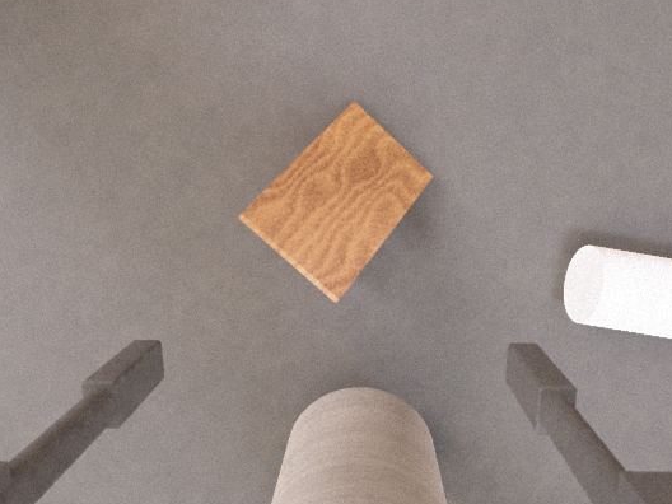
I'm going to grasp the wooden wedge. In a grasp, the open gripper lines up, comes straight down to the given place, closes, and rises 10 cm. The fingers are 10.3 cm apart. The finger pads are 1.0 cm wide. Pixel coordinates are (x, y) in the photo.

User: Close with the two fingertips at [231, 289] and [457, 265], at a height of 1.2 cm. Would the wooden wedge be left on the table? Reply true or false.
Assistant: true
